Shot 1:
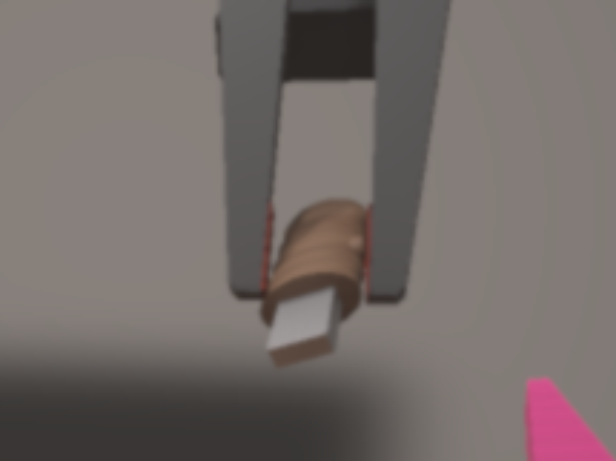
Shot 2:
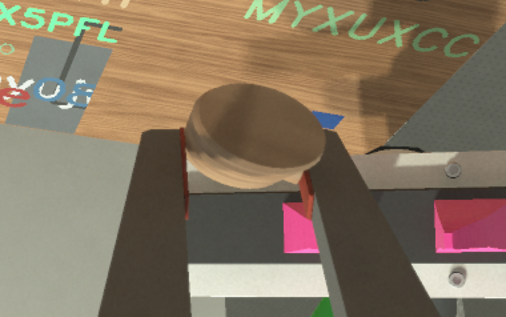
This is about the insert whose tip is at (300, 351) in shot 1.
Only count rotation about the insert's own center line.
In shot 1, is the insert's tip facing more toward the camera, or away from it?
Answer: Toward
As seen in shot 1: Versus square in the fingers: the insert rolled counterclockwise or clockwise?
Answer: Counterclockwise
